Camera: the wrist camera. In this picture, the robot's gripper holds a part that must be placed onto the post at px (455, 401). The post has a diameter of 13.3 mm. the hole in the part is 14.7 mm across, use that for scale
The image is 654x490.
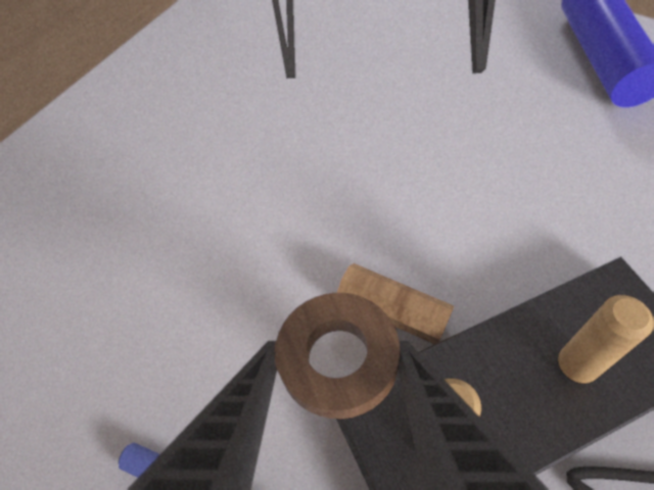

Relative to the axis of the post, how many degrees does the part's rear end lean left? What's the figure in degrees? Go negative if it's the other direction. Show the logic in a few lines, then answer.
Lower end at (338, 358)
10 mm back along its center line: (335, 342)
If it were straight, that would be at (338, 343)
The difference has a component of 2.7 px left
At about 4.27 px/mm, that's 2.7 / 4.27 = 0.6 mm
Its rear end leans asin(0.6 / 10) = 3° that way, so its lower end points right
So: 3

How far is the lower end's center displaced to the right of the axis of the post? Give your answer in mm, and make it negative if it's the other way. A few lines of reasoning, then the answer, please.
Lower end at (338, 358), post at (455, 401)
Gap along the axis ≈ 7.7 mm
Pushed straight on, it lands at (339, 368)
Its miss has a component of 121.1 px left
Scale that way ≈ 3.98 px/mm
Offset = 121.1 / 3.98 = 30.4 mm
So: -30.4

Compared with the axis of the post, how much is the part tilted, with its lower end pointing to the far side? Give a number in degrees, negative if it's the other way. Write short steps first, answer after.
Lower end at (338, 358)
10 mm back along its center line: (335, 342)
If it were straight, that would be at (338, 343)
The difference has a component of 0.0 px to the far side
At about 4.07 px/mm, that's 0.0 / 4.07 = 0.0 mm
Its rear end leans asin(0.0 / 10) = 0° that way
So: 0

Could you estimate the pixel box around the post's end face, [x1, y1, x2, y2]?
[437, 383, 474, 420]

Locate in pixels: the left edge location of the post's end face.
(437, 396)

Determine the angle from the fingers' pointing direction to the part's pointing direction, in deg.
45°

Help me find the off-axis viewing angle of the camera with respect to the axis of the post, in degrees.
19°

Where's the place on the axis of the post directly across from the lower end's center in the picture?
(461, 392)
